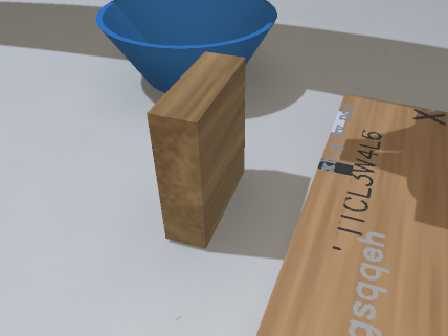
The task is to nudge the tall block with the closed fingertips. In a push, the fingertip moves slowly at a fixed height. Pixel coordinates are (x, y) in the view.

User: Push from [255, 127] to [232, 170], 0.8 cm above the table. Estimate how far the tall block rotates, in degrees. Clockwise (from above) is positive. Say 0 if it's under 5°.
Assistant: 7
